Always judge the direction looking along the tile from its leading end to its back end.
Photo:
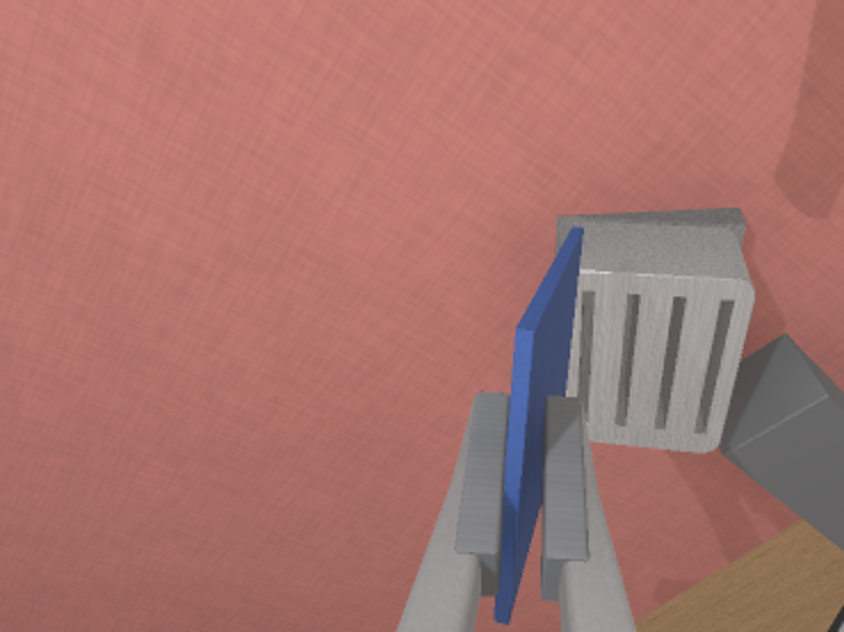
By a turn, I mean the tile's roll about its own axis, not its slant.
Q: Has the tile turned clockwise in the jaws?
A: No
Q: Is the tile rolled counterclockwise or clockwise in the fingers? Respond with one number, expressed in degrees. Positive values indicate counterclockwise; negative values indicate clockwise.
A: +2
